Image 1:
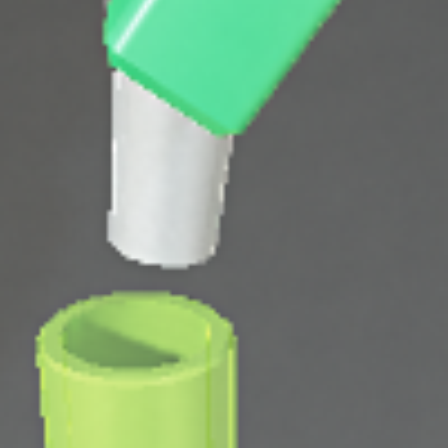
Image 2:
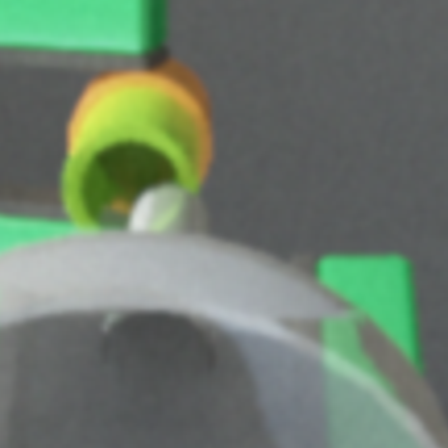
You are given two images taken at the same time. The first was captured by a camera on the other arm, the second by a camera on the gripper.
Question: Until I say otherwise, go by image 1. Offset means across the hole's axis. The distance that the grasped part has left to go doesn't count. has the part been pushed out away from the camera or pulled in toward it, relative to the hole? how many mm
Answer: pushed out away from the camera, 4.7 mm
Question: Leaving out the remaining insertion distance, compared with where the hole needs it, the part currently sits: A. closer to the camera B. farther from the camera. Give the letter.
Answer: B
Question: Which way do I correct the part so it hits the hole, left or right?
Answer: left
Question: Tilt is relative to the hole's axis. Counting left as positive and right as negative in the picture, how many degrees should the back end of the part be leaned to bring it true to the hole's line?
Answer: 7°
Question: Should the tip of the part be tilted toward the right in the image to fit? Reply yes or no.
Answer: yes
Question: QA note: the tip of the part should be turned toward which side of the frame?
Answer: Right
